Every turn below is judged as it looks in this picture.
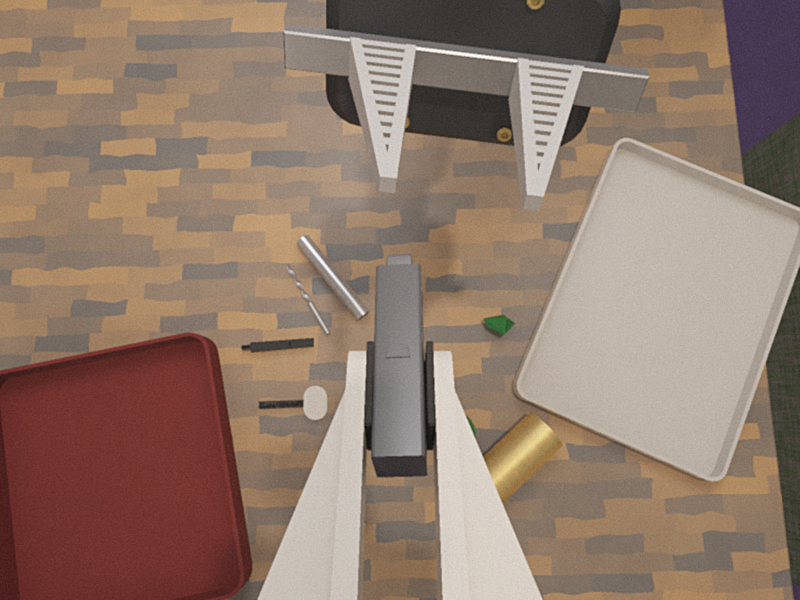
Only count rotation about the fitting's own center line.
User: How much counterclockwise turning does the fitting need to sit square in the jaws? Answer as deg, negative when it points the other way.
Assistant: -4

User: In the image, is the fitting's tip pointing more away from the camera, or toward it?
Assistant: Away
